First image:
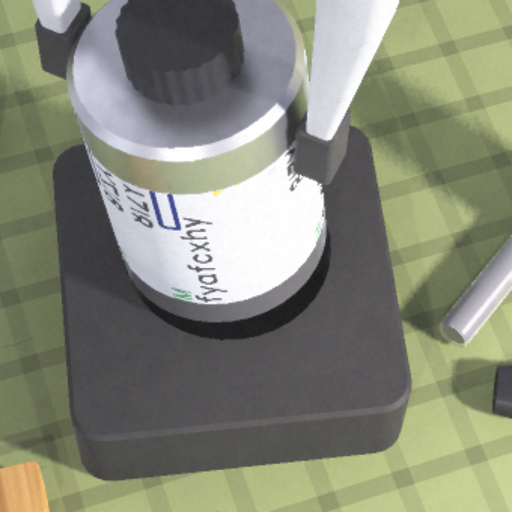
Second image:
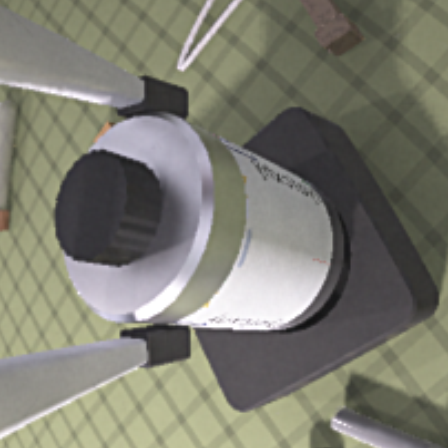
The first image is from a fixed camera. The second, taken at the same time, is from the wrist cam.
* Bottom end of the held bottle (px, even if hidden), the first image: x=224, y=237
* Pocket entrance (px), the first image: x=227, y=246
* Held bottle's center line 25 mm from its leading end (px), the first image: x=212, y=185
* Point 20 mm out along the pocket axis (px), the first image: x=227, y=210
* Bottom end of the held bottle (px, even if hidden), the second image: x=276, y=252
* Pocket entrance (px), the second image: x=280, y=255
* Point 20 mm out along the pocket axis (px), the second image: x=250, y=255
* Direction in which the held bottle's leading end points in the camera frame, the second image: [0.61, 0.00, 0.79]
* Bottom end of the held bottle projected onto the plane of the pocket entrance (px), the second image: x=281, y=252
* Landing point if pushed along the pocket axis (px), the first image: x=224, y=244
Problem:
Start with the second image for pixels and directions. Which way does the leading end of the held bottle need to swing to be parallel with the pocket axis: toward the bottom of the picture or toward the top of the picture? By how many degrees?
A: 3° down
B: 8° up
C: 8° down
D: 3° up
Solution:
B
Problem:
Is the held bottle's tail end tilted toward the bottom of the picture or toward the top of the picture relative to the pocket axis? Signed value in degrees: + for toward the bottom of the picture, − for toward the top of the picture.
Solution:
-8
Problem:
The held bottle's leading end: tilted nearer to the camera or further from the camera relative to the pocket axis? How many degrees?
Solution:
0°
